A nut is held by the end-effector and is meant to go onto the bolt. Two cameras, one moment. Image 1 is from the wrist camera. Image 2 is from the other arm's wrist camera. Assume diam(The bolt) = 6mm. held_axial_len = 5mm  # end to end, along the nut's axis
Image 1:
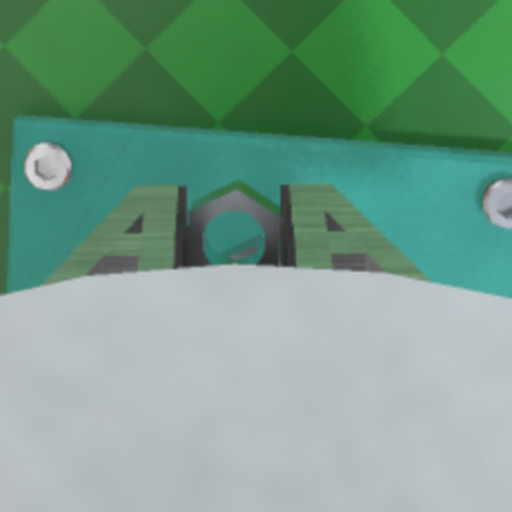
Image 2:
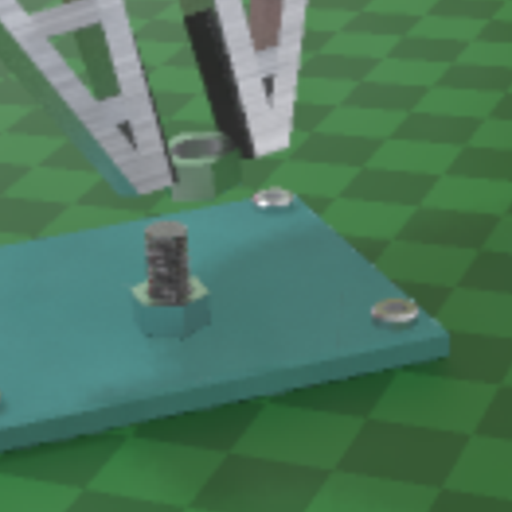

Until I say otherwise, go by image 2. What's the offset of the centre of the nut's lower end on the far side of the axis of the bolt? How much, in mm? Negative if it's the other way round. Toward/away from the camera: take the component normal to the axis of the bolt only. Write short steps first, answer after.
Image 2: leading end at [200, 184], bolt at [165, 228]
Image 1: leading end at [235, 228], bolt at [246, 315]
Let g be the gap along the axis, d the offset away from image 2's camera, and s the offset to the right in image 2
s ≈ 5.0 mm
In image 2 it looks 5.5 mm out along the axis: 0.92 g + 0.4 d = 5.5
In image 1 it looks -8.4 mm out along the axis: 0.36 g + 0.93 d - 0.1 s = -8.4
Solving: g = 11.6 mm, d = -13.0 mm
=> -13.0
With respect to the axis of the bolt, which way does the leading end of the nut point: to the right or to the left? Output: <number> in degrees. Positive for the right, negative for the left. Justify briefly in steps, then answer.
Leading end at [200, 184]
10 mm back along its center line: [191, 113]
If it were straight, that would be at [196, 111]
The difference has a component of 4.3 px to the left
At about 7.9 px/mm, that's 4.3 / 7.9 = 0.5 mm
Its rear end leans asin(0.5 / 10) = 3° that way, so its leading end points to the right
=> 3
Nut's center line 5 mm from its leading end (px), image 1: [233, 241]
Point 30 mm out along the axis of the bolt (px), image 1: [216, 428]
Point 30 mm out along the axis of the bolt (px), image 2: [151, 21]
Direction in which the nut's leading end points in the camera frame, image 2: [0.14, 0.89, 0.43]
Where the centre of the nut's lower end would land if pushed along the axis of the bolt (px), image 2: [205, 265]
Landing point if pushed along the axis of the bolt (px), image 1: [245, 200]
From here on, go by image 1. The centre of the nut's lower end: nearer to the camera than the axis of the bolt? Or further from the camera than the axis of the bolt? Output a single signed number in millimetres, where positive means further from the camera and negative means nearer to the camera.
-13.2
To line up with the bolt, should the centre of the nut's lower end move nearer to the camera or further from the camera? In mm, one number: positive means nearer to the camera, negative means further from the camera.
-13.2
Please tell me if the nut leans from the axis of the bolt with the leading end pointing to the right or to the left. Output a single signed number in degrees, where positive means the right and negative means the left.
-3
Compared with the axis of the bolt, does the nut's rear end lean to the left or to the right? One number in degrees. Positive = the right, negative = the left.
3
